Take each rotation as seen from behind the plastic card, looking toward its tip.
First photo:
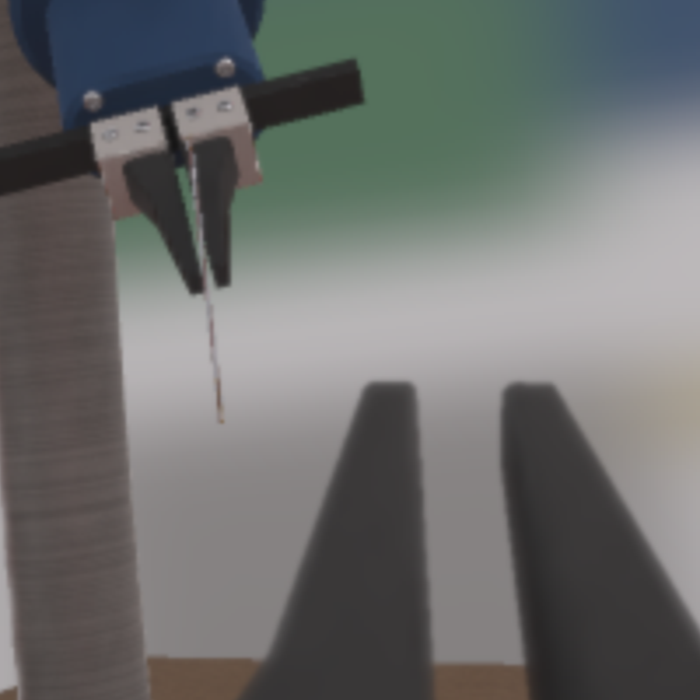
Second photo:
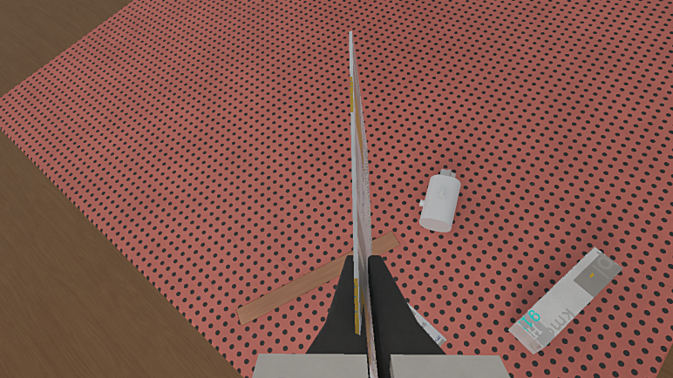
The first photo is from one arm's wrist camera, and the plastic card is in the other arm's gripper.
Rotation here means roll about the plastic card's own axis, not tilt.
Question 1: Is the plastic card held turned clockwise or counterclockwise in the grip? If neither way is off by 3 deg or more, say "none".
counterclockwise
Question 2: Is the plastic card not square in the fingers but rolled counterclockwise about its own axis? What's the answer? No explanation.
yes
